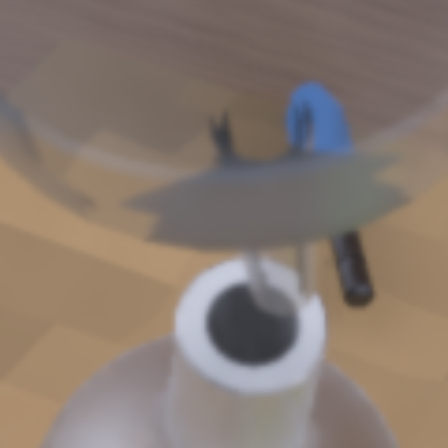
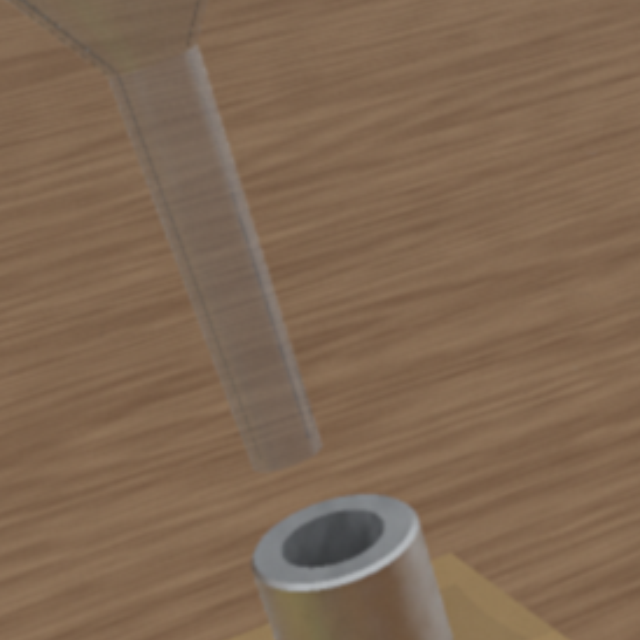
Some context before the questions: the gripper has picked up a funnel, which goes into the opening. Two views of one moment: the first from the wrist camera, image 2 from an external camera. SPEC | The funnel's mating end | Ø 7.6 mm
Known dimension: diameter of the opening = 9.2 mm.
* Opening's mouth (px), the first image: (252, 323)
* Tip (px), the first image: (283, 284)
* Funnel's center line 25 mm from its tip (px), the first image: (268, 175)
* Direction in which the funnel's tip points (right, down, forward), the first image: [0.00, 0.39, 0.92]
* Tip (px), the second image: (287, 456)
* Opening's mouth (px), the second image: (332, 538)
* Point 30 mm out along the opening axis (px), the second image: (233, 223)
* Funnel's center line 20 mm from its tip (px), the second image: (210, 232)
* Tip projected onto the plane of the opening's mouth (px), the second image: (317, 551)
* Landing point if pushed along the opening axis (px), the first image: (274, 328)
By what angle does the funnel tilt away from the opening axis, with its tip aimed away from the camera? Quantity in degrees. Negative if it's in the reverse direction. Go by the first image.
+8
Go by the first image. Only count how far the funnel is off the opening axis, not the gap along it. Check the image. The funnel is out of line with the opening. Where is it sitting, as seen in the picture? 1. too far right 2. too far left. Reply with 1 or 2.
1
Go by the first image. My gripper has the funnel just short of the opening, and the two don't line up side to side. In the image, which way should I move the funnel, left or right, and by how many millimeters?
Left, 2.1 mm
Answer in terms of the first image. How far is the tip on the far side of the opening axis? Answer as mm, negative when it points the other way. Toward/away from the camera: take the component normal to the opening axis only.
-0.1
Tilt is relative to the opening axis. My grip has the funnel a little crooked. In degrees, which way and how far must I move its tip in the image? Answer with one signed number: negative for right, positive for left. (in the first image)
6°
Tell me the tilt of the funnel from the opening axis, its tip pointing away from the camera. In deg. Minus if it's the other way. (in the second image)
-10
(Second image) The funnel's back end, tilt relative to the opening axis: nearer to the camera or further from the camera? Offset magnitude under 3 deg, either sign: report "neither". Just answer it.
Further
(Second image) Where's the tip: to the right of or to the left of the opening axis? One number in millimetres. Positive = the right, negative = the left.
-1.5
